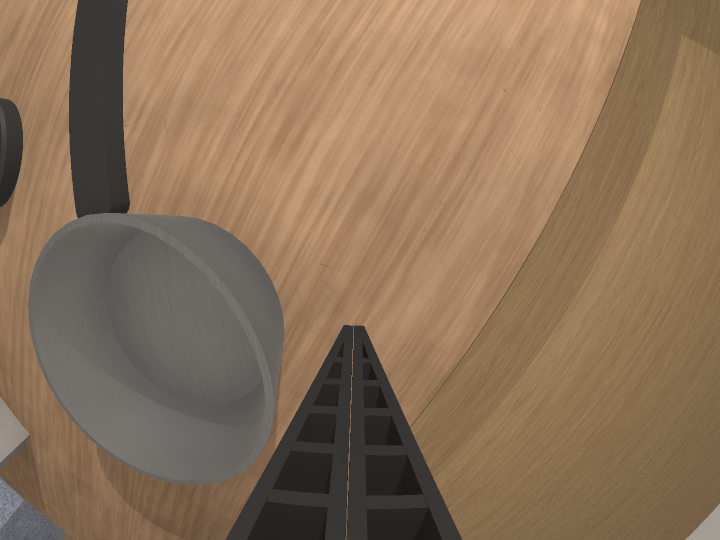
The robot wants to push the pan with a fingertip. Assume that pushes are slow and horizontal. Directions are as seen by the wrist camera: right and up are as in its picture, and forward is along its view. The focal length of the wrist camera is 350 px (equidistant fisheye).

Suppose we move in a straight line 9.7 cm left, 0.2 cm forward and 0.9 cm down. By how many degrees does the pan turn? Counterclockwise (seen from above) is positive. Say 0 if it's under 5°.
0

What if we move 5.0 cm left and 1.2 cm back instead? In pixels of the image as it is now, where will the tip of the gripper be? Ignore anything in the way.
(213, 342)

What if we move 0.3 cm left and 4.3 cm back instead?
(338, 373)

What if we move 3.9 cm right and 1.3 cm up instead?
(456, 303)

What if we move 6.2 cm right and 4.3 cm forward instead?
(476, 321)
